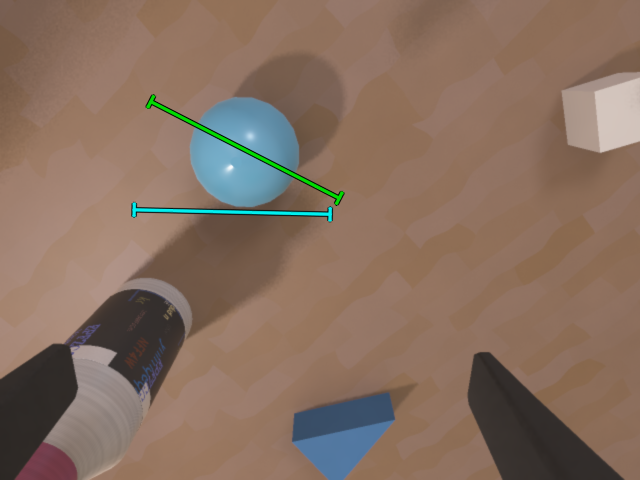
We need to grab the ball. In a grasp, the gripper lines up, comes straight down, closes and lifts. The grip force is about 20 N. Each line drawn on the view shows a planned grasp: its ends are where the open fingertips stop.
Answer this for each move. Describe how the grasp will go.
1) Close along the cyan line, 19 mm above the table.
A finger catches its edge, and pushes it aside.
